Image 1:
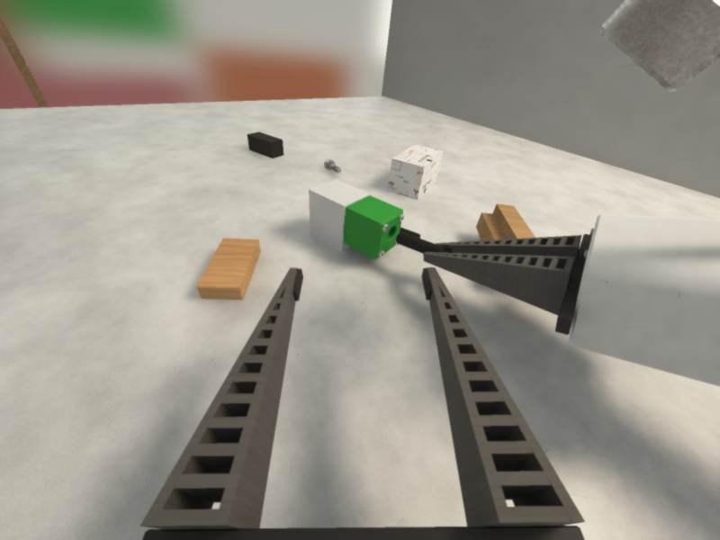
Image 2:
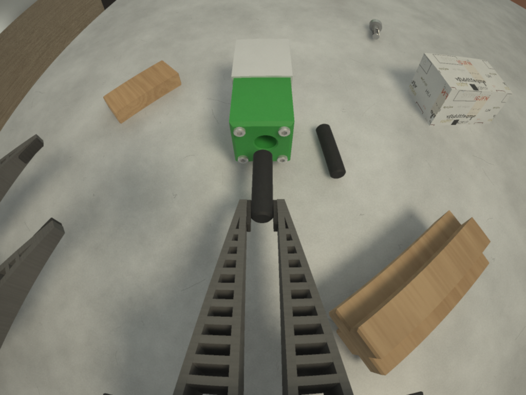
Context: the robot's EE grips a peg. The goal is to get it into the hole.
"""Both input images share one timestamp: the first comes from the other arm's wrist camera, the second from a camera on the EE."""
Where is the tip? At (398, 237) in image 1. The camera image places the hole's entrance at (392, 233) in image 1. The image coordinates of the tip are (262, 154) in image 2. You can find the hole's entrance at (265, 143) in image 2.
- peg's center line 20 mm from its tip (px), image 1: (418, 244)
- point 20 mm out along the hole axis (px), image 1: (411, 242)
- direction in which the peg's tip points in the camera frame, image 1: [-0.78, -0.37, 0.50]
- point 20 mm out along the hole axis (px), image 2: (265, 172)
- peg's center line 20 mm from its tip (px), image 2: (262, 183)
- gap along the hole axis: 8.2 mm
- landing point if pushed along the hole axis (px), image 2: (262, 143)
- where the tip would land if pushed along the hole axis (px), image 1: (391, 233)
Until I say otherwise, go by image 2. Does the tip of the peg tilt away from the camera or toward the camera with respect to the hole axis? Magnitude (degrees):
away, 5.8°
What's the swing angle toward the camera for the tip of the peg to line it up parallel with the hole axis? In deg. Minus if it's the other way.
5.8
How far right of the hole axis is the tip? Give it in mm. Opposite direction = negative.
-1.6
